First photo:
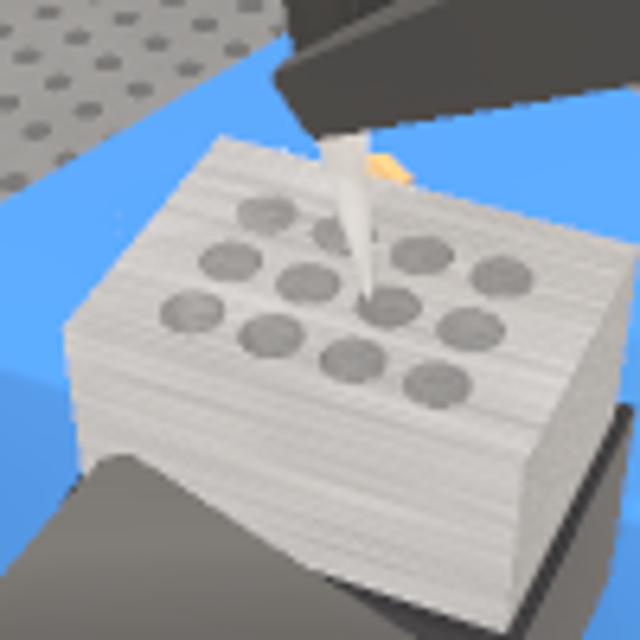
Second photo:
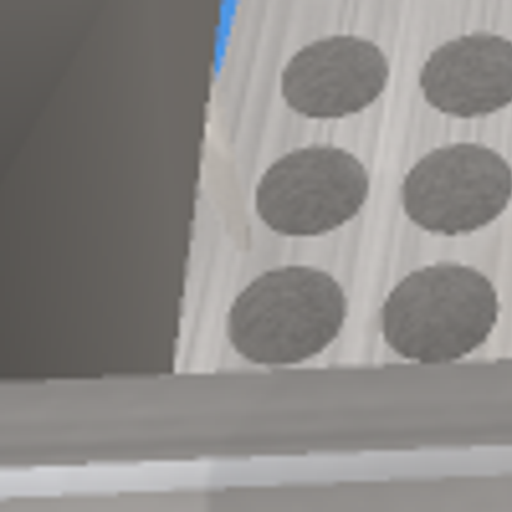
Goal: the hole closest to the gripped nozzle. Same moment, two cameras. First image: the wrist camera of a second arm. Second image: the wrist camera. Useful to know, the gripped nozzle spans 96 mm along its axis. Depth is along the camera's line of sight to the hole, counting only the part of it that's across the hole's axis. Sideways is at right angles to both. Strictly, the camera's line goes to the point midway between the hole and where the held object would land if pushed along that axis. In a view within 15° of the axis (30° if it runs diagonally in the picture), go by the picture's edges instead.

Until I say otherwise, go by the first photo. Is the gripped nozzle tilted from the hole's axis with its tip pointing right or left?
right
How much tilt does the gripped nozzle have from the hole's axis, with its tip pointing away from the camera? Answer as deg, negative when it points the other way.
1
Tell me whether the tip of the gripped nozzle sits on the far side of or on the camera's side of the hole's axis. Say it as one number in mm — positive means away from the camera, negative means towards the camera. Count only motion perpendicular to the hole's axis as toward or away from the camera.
-1.4
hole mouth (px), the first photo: (353, 360)
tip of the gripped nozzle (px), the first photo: (369, 293)
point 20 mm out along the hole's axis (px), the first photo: (354, 261)
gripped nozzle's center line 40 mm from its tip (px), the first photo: (330, 73)
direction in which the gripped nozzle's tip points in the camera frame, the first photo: [0.15, 0.67, 0.72]
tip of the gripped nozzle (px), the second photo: (244, 246)
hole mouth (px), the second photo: (286, 315)
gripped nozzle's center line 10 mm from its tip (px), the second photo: (215, 167)
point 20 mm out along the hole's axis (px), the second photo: (242, 188)
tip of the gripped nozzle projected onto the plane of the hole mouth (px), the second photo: (278, 339)
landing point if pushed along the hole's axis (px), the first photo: (367, 366)
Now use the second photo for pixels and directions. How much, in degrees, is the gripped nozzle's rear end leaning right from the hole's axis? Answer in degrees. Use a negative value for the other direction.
0
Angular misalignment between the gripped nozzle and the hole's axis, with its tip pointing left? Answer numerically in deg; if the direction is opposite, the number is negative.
0
